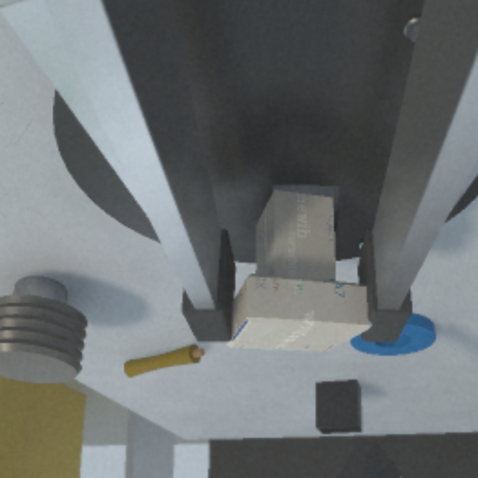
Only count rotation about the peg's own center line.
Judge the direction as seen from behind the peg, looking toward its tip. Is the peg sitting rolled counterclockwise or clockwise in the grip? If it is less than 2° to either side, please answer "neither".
clockwise

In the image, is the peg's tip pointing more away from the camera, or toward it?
away
